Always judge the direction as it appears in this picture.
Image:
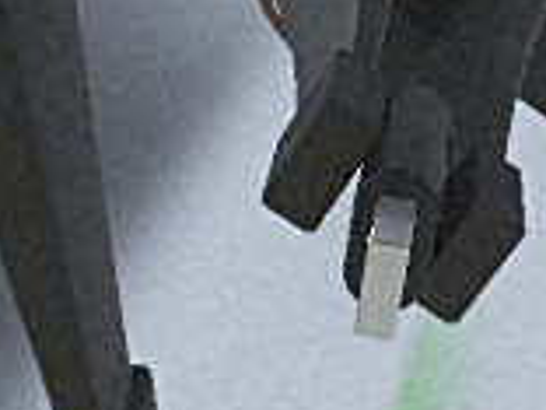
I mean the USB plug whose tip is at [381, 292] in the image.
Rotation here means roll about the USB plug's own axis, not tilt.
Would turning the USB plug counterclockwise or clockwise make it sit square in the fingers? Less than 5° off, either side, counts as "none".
clockwise
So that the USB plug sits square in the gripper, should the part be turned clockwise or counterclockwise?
clockwise
